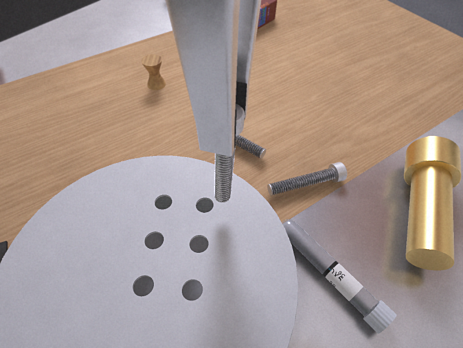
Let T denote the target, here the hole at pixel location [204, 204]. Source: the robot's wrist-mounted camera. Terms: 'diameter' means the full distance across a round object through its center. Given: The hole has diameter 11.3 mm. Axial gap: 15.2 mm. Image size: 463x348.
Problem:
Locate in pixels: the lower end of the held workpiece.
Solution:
[222, 196]

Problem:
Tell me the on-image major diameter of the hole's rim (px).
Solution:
18 px

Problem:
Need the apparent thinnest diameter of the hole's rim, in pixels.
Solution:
15 px

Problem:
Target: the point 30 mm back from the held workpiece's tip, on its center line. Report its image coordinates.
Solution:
[224, 163]

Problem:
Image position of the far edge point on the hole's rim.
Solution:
[204, 197]

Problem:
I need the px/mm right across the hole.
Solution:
1.6

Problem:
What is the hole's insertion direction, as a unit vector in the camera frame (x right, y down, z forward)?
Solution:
[-0.01, 0.61, 0.80]

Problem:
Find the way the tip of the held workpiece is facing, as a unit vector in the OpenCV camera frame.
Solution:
[-0.05, 0.62, 0.78]

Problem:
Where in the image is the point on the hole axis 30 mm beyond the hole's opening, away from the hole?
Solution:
[202, 176]

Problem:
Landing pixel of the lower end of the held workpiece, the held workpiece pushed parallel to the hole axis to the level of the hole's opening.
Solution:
[222, 209]

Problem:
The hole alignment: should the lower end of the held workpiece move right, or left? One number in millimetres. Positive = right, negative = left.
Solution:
-11.1

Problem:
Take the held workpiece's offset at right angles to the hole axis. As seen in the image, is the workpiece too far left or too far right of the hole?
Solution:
Too far right

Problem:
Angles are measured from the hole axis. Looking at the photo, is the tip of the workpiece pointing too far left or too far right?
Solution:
It's pointing too far left.

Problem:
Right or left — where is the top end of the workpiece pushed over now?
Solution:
It is pushed over to the right.

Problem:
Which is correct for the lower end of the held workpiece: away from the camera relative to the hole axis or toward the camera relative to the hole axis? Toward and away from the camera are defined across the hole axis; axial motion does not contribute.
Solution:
Toward

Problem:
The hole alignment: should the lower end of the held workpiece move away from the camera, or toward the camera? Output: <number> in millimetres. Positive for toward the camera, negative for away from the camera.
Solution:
-4.1
